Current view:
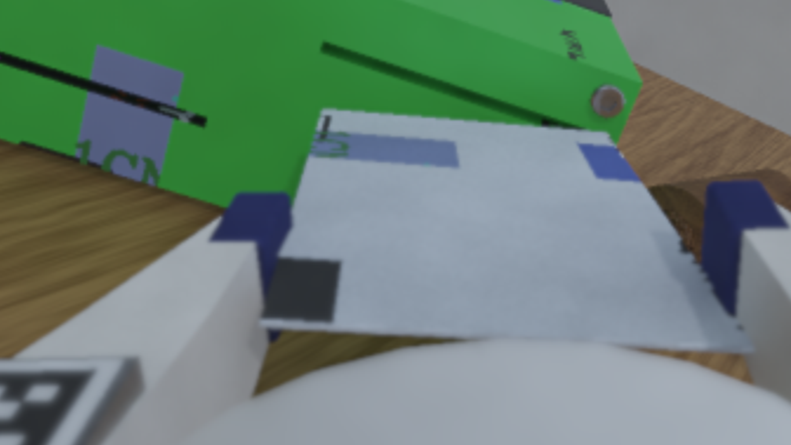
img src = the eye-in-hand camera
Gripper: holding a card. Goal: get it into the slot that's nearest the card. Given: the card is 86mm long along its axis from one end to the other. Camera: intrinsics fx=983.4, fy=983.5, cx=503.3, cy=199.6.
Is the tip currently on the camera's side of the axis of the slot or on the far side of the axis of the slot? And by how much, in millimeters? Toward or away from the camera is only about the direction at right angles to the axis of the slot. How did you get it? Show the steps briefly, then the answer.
Tip at (467, 123), slot at (456, 91)
Gap along the axis ≈ 11.8 mm
Pushed straight in, it lands at (468, 103)
Its miss has a component of 10.9 px away from the camera
Scale that way ≈ 4.8 px/mm
Offset = 10.9 / 4.8 = 2.3 mm
So: 2.3 mm to the far side
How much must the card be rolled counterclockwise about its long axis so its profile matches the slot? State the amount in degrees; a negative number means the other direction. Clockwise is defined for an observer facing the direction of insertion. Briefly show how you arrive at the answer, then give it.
Across its tip, its midline runs from (330, 111) to (599, 134)
Matched to the slot, that would run from (335, 81) to (591, 161)
So it's rolled about 13° counterclockwise
So: -13
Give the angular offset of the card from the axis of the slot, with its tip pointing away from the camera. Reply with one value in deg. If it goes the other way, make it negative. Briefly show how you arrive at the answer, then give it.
If it were straight, the card would be seen about 19° from end-on
It's seen about 16° from end-on
Its rear end leans 19 - 16 = 3° towards the camera, so its tip points away from the camera
So: 3
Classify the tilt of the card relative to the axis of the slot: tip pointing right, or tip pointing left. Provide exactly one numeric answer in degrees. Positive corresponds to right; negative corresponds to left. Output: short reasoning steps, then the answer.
Tip at (467, 123)
50 mm back along its center line: (488, 218)
If it were straight, that would be at (460, 237)
The difference has a component of 26.7 px right
At about 7.04 px/mm, that's 26.7 / 7.04 = 3.8 mm
Its rear end leans asin(3.8 / 50) = 4° that way, so its tip points left
So: -4
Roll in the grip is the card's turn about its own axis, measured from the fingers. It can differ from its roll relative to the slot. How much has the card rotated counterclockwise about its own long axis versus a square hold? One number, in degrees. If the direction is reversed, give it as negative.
-8
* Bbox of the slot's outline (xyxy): [319, 40, 588, 140]
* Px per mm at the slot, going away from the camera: 4.8
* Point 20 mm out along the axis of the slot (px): (453, 124)
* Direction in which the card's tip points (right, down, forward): [-0.10, -0.34, 0.93]
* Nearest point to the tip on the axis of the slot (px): (454, 110)
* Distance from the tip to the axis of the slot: 3.4 mm
